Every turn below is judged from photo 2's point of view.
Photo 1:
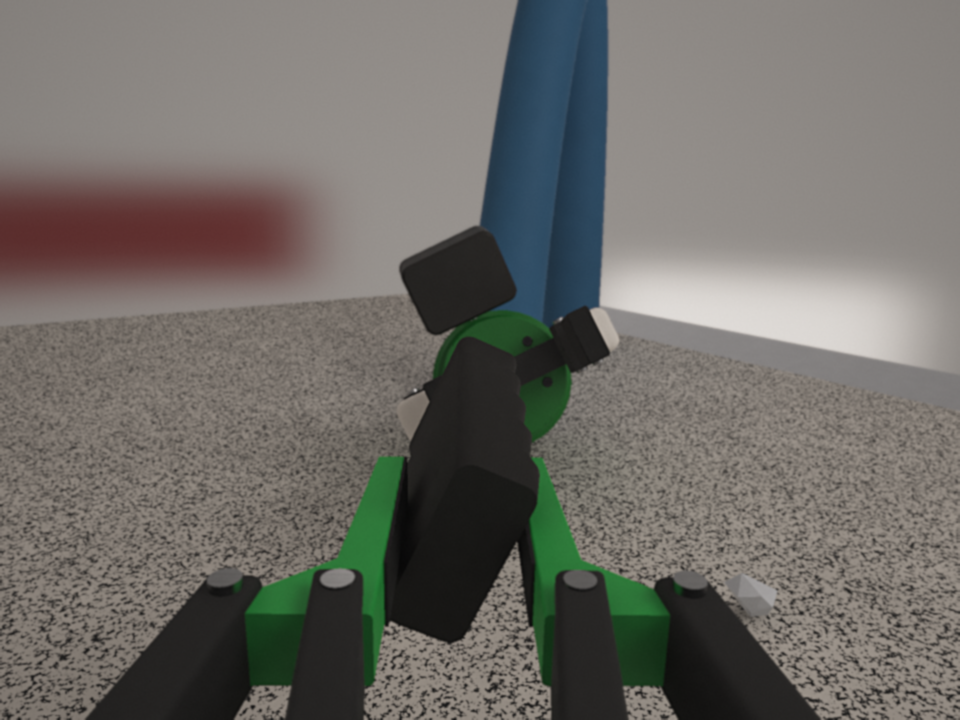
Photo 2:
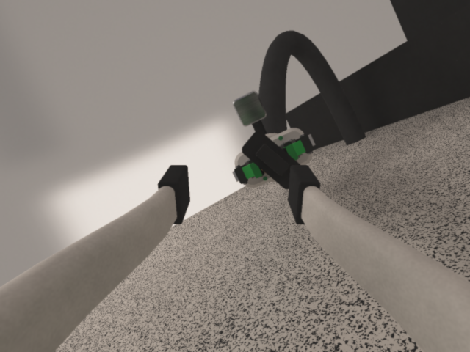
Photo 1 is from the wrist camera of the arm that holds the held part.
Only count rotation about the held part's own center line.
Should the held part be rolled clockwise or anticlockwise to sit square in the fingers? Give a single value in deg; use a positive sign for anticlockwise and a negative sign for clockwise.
-24
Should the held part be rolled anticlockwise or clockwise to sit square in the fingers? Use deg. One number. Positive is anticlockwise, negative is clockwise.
-24
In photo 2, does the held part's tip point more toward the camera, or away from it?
toward
